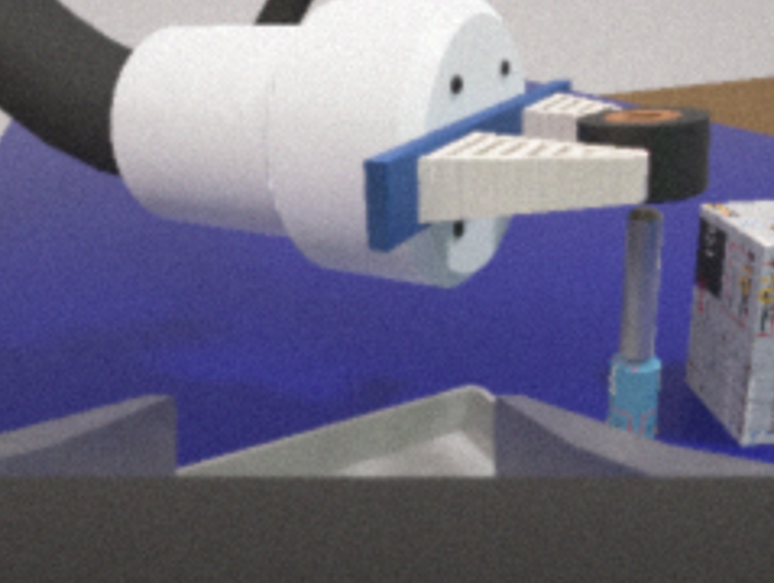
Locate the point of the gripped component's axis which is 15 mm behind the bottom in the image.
(641, 132)
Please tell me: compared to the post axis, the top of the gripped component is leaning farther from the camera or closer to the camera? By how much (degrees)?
Farther, 1 degree
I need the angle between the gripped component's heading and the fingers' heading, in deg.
87 degrees
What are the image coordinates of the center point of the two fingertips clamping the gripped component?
(663, 158)
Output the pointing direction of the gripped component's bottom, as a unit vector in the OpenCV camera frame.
[0.09, 0.95, 0.29]
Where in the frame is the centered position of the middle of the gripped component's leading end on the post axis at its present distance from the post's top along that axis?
(646, 188)
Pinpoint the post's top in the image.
(645, 208)
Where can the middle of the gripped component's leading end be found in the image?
(641, 189)
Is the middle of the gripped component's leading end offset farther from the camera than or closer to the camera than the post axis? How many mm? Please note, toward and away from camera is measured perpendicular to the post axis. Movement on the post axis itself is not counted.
Unclear from this view: somewhere between 8 mm closer and 5 mm farther. I'd look again from closer, or from another side.
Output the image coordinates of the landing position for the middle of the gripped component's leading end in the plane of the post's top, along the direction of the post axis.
(640, 209)
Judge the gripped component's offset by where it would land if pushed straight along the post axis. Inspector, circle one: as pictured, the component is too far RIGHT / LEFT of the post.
Left
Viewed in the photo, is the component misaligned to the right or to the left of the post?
Left
